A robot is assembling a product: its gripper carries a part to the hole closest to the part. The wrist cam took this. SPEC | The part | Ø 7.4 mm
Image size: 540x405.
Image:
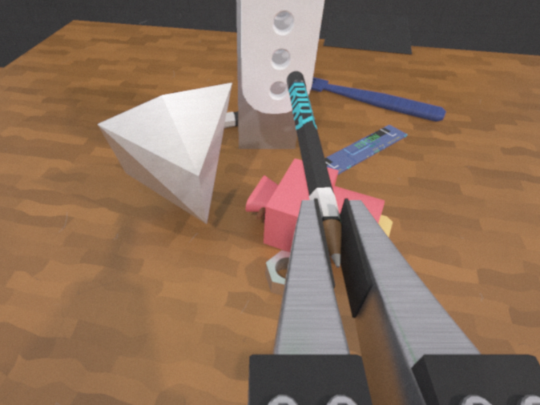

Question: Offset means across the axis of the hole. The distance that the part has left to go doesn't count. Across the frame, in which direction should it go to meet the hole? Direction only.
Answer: left
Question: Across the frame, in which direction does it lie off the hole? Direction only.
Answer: right
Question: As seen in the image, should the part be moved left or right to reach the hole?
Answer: Left
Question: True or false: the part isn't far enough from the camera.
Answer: True
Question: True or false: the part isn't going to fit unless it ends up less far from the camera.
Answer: False
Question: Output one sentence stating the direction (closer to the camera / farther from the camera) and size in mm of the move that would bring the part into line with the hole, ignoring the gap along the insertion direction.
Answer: Move it 0.8 mm farther from the camera.
